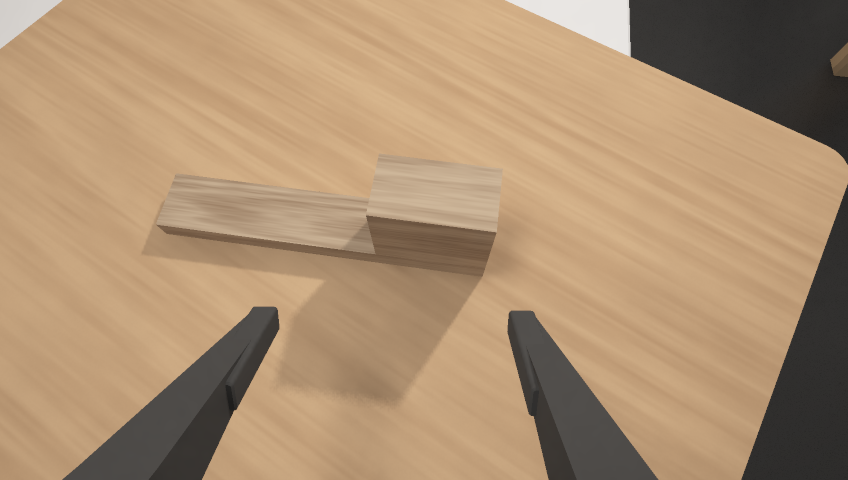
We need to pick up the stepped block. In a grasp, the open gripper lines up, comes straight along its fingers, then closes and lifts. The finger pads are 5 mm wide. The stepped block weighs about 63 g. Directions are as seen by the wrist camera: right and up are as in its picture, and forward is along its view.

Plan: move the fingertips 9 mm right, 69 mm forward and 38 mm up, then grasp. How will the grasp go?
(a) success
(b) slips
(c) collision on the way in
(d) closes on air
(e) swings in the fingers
a

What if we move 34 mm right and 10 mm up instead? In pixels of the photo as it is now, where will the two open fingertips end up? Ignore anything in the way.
(395, 284) and (624, 287)

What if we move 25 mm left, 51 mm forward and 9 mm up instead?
(252, 275) and (422, 277)
